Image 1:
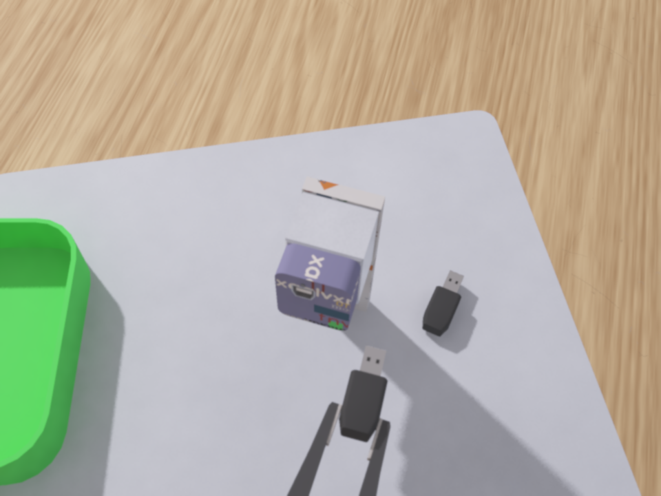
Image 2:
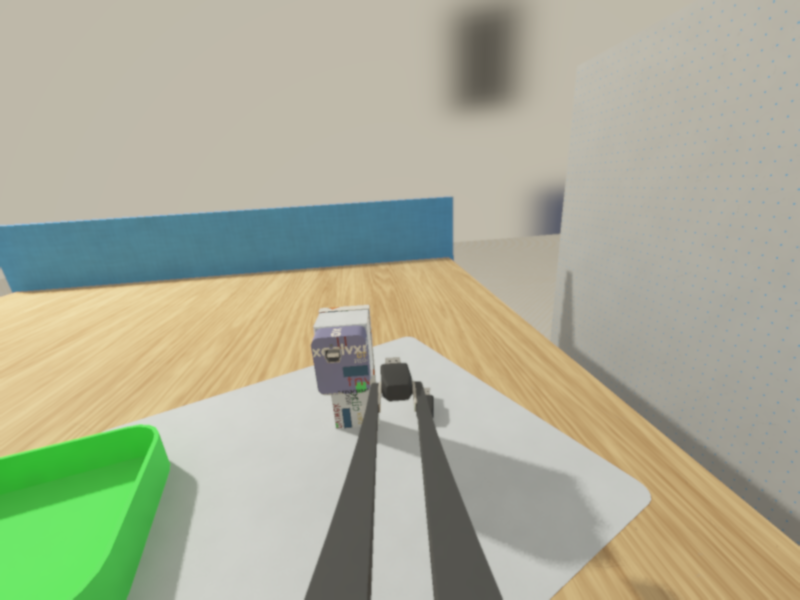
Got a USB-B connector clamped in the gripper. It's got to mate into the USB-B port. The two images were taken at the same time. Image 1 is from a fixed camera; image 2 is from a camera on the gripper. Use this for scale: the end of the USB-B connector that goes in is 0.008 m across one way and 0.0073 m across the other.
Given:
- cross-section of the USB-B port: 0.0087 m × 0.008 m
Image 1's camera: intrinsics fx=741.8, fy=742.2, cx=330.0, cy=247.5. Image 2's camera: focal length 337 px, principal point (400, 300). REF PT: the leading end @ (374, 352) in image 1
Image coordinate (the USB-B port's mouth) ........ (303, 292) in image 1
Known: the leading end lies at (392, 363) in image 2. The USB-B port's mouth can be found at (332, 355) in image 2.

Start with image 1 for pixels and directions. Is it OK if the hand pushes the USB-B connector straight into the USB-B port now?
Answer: Not yet. Tilt the USB-B connector's back end 8 degrees farther from the camera, pivoting on its leading end. Turn it 2 degrees counterclockwise, as seen from its back end. Move the USB-B connector 34 mm left and 5 mm farther from the camera. Then slide it straight in.
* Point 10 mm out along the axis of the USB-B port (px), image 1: (295, 314)
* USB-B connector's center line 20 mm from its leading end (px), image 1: (363, 398)
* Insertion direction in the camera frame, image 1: [0.29, -0.82, 0.49]
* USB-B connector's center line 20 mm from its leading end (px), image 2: (395, 379)
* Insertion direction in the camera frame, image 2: [-0.06, -0.33, 0.94]
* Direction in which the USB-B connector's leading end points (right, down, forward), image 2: [-0.10, -0.19, 0.98]
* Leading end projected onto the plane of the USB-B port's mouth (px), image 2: (391, 349)
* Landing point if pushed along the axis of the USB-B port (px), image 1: (385, 314)
